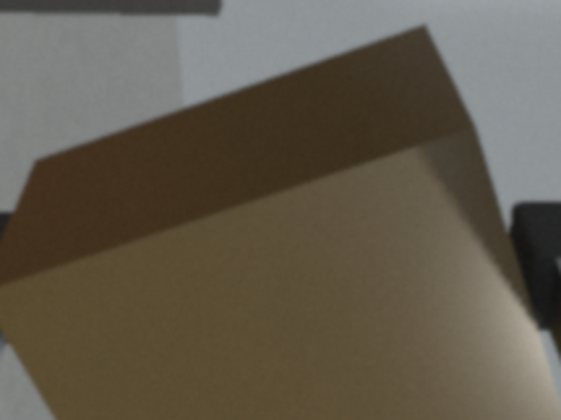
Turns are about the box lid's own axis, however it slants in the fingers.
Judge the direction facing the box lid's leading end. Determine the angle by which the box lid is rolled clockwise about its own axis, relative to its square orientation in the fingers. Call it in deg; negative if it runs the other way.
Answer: 19
